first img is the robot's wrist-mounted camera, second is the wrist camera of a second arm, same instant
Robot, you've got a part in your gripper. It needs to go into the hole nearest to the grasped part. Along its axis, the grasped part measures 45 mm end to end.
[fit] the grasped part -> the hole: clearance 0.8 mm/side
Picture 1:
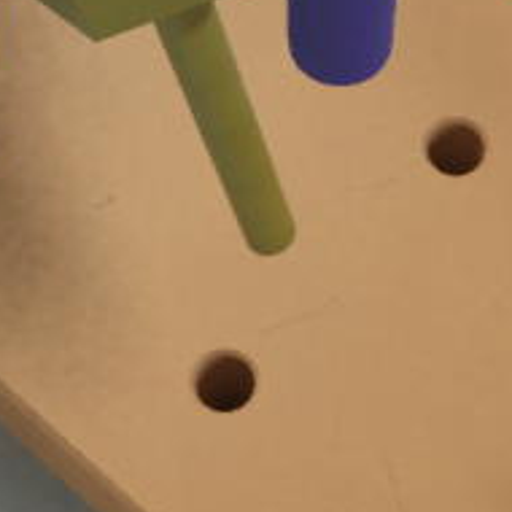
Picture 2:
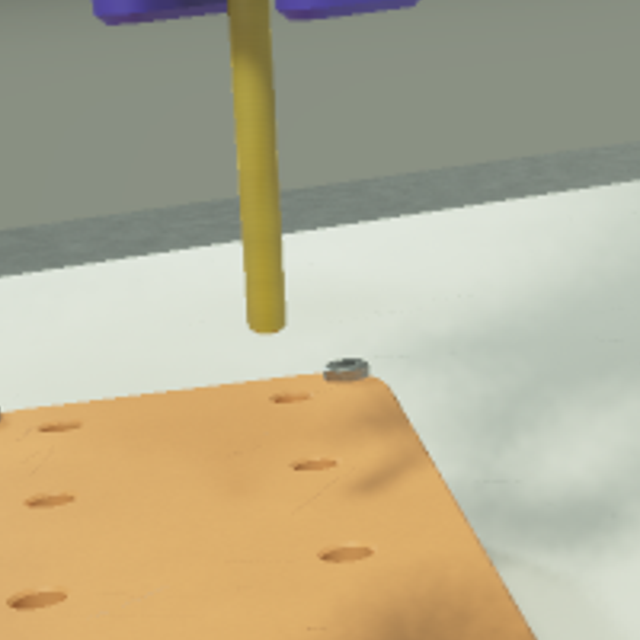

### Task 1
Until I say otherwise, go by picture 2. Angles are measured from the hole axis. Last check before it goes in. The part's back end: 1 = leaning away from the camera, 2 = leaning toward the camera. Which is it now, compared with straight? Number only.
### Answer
2
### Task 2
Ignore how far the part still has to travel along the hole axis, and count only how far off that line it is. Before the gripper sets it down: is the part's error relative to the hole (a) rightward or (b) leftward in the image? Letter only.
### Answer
b
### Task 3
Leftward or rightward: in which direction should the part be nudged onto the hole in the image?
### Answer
Rightward
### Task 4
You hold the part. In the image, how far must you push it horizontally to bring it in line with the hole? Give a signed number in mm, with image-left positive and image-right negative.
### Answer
-5.7 mm
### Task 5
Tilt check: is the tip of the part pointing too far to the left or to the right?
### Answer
left
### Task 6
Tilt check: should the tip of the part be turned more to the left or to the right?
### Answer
right
